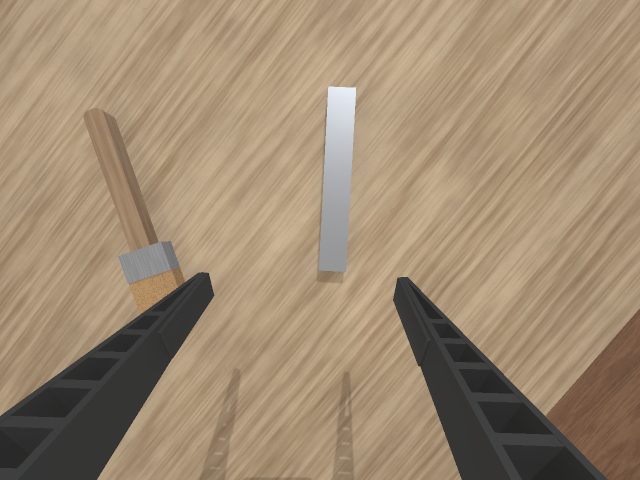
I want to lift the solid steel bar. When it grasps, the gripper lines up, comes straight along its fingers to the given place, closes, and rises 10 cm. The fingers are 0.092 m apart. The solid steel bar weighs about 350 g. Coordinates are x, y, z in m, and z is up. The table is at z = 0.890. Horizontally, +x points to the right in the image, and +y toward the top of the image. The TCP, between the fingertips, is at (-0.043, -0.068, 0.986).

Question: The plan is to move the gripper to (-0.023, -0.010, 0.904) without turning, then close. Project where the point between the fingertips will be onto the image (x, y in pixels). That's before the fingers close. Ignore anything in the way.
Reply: (335, 197)

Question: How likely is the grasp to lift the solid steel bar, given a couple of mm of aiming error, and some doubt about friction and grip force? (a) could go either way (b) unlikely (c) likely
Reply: a
